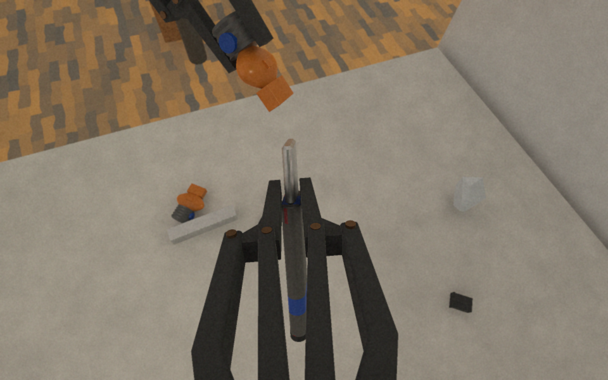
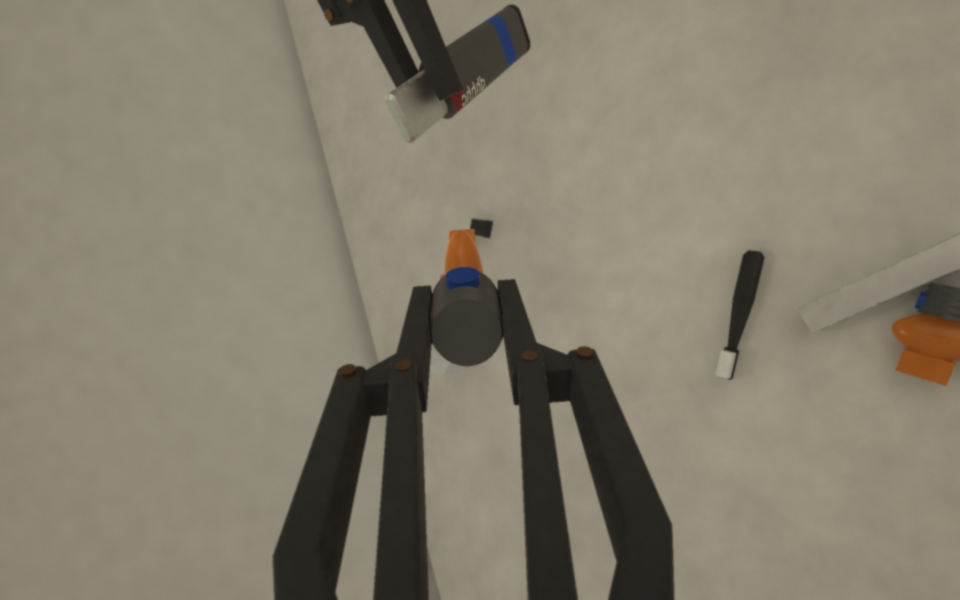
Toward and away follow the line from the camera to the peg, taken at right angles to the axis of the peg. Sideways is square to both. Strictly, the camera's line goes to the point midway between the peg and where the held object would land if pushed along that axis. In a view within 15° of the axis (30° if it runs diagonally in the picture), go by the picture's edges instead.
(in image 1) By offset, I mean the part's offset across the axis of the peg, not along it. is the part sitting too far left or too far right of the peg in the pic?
too far left

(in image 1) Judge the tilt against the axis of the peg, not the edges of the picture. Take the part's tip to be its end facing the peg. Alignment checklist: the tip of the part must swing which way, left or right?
left

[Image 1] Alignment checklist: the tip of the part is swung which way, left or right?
right

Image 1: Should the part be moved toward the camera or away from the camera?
toward the camera

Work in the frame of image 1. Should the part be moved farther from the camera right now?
No
